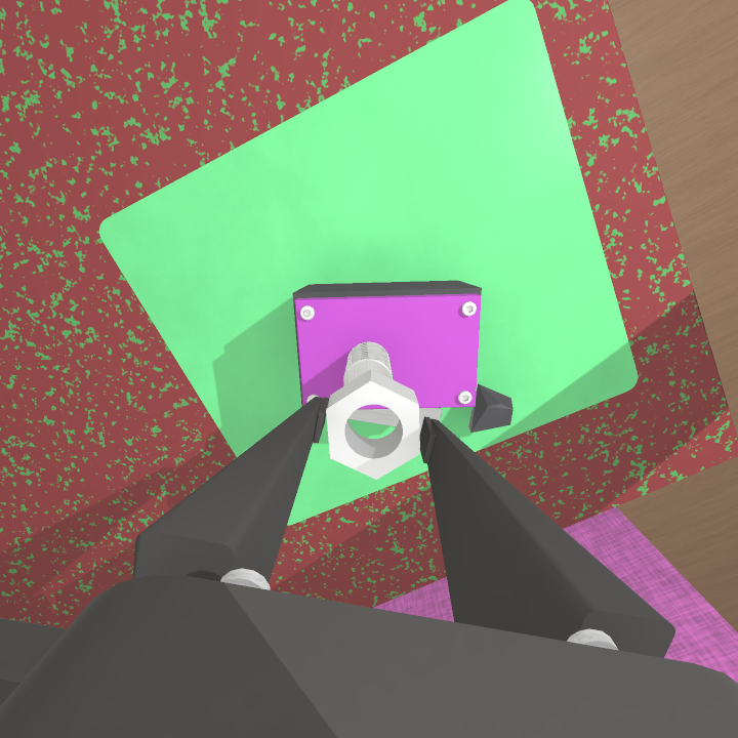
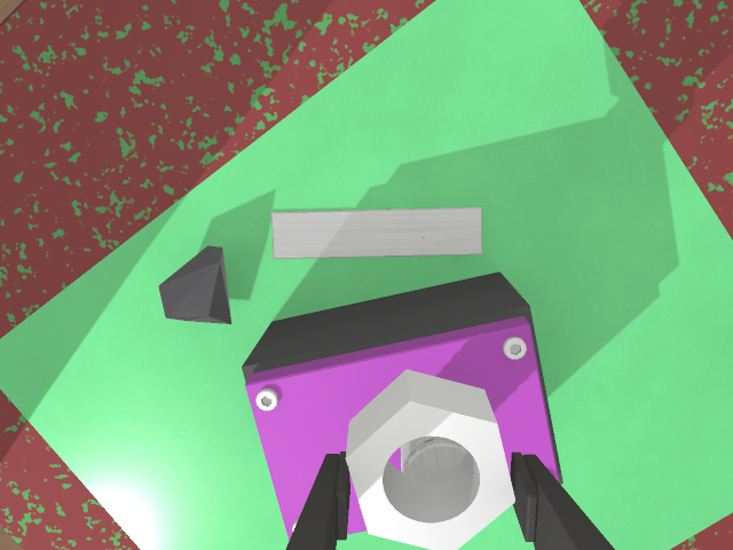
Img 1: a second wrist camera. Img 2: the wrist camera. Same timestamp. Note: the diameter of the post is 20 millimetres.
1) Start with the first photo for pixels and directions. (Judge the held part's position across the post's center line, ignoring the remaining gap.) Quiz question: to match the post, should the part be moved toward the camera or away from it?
Toward it
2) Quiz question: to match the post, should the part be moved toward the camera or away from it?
Toward it
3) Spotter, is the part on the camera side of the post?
No
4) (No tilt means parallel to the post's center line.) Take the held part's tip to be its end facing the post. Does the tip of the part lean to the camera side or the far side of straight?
It leans to the far side, by 3°.
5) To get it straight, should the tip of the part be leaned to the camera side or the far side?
Lean it 3° to the camera side.
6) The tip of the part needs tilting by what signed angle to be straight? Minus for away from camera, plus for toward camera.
+3°
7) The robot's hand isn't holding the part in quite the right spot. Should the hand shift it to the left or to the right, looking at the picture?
It should shift it to the left.
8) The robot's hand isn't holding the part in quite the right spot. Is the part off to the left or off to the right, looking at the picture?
It's off to the right.
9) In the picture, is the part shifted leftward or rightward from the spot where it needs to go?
It's shifted rightward.
